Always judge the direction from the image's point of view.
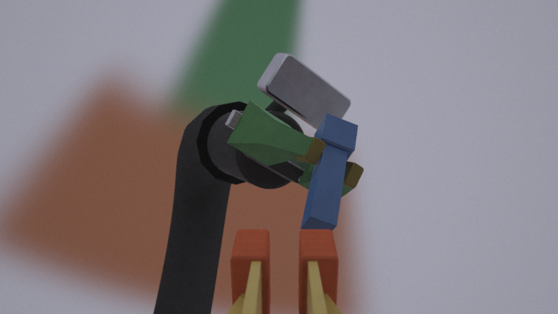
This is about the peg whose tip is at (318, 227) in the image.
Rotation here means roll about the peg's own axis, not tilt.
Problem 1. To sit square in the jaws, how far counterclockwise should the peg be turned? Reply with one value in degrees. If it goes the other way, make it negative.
-20.9

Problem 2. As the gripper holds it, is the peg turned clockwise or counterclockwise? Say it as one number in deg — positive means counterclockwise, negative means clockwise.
+20.9
